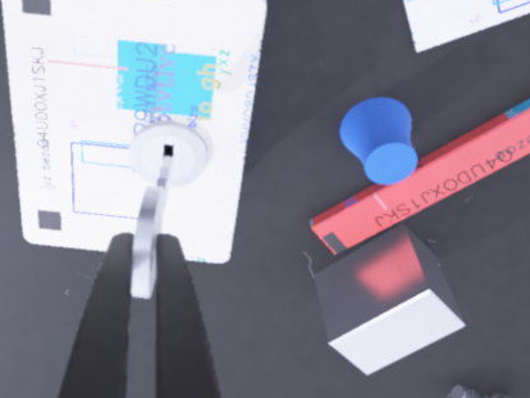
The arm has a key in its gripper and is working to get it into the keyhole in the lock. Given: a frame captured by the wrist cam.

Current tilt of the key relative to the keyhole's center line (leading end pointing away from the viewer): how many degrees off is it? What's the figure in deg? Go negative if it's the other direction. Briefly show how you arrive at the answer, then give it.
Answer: Leading end at [169, 161]
30 mm back along its center line: [150, 232]
If it were straight, that would be at [155, 245]
The difference has a component of 11.0 px toward the viewer
At about 3.52 px/mm, that's 11.0 / 3.52 = 3.1 mm
Its rear end leans asin(3.1 / 30) = 6° that way, so its leading end points away from the viewer
Answer: 6
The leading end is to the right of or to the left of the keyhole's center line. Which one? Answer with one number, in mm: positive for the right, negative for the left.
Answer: 0.5
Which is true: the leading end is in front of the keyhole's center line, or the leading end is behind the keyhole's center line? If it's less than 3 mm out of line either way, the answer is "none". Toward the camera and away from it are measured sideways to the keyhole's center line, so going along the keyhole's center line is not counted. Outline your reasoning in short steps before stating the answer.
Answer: Leading end at [169, 161], keyhole at [167, 157]
Gap along the axis ≈ 9.8 mm
Pushed straight in, it lands at [172, 138]
Its miss has a component of 19.6 px toward the viewer
Scale that way ≈ 3.13 px/mm
Offset = 19.6 / 3.13 = 6.3 mm
Answer: In front
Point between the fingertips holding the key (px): [145, 240]
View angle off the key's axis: 31 degrees
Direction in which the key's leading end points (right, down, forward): [0.11, -0.48, 0.87]
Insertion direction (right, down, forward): [0.08, -0.57, 0.82]
